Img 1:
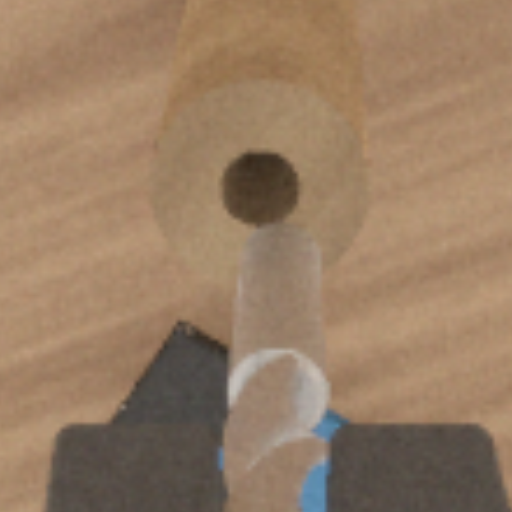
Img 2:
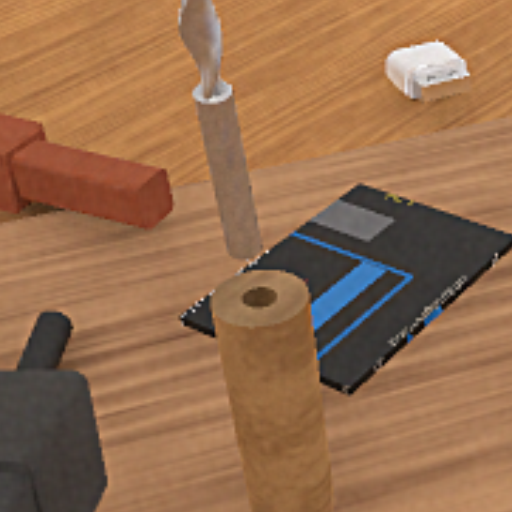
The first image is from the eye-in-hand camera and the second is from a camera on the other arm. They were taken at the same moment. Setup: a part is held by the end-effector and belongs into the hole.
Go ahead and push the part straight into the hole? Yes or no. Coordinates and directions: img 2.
No. Tilt the part's rear end 7° farther from the camera, pivoting on its leading end. Shift the part 1.3 mm right and 3.3 mm closer to the camera. Then slide it straight in.
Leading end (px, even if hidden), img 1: (280, 259)
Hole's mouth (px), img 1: (260, 189)
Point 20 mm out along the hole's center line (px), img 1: (254, 275)
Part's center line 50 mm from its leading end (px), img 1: (275, 470)
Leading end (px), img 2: (245, 250)
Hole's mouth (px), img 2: (259, 297)
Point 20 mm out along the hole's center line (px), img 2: (246, 211)
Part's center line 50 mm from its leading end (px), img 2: (197, 17)
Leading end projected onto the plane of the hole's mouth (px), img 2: (251, 289)
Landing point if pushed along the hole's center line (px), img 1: (281, 220)
